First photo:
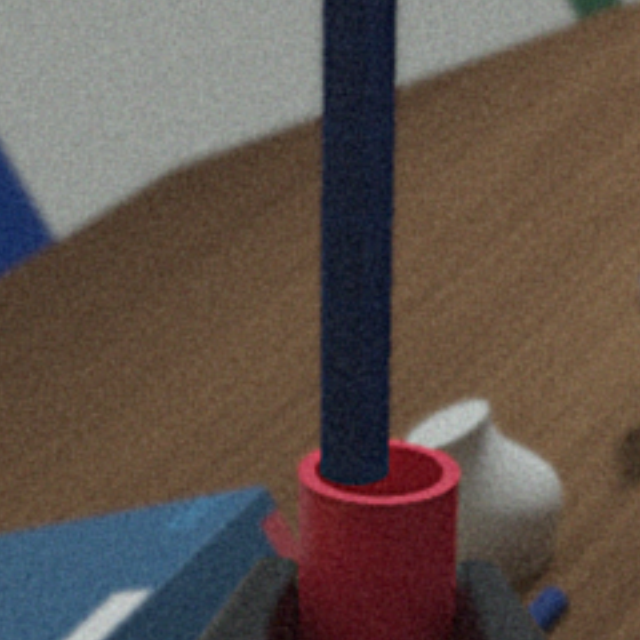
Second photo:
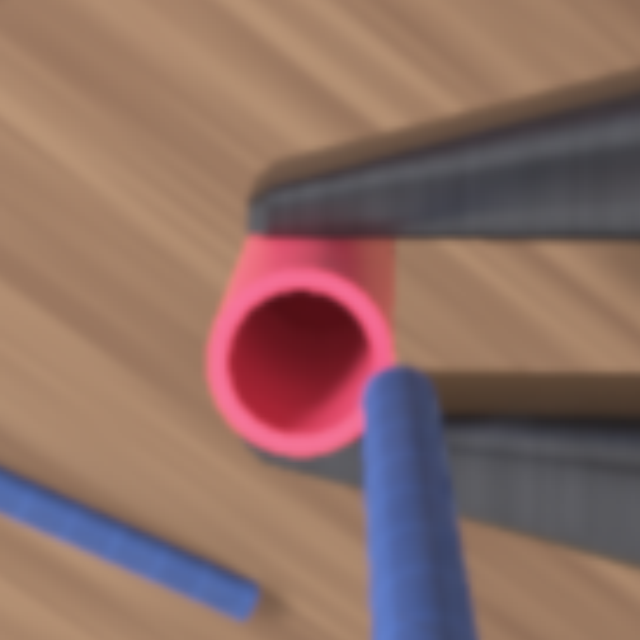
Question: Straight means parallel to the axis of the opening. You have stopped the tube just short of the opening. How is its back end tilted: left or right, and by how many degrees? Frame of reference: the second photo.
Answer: Right, 2°
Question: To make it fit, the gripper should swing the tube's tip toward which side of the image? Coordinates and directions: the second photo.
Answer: Right
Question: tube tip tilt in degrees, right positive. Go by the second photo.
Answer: -2
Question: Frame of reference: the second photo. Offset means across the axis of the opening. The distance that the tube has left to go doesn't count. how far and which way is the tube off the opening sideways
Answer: 7 mm right
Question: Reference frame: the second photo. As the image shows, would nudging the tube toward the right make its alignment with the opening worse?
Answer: Yes
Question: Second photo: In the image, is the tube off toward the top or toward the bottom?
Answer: Bottom
